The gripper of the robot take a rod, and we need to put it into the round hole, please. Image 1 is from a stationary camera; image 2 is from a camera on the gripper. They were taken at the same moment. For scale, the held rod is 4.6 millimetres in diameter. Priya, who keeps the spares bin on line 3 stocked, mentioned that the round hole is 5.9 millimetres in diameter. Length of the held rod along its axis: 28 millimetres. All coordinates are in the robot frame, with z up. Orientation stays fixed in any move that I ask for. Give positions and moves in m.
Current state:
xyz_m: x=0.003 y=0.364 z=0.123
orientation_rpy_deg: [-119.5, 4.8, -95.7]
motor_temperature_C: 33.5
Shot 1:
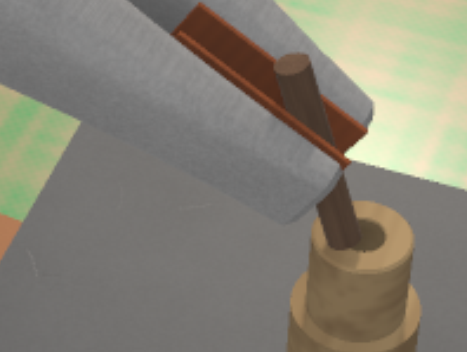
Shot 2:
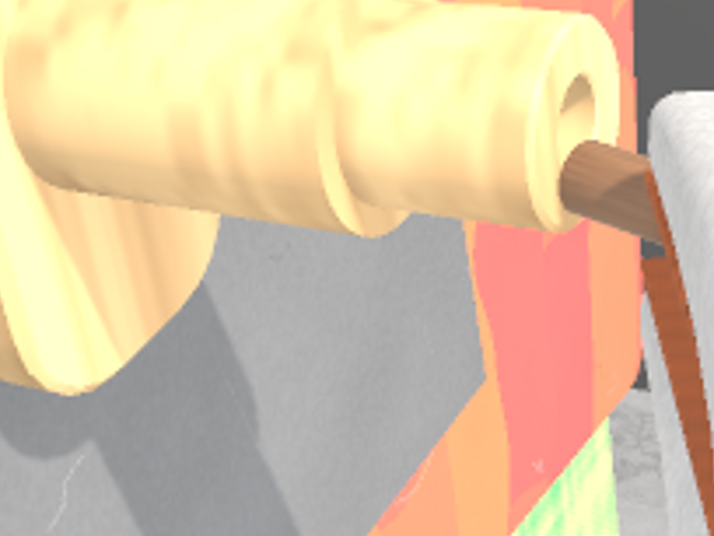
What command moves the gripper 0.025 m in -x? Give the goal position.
x=-0.022 y=0.364 z=0.123
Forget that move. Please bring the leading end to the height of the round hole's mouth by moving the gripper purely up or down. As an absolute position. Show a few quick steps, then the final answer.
Now at x=0.003 y=0.364 z=0.123
Move by x=0.000 y=0.000 z=-0.001
x: 0.003 + 0.000 = 0.003
y: 0.364 + 0.000 = 0.364
z: 0.123 - 0.001 = 0.122
Final answer: x=0.003 y=0.364 z=0.122
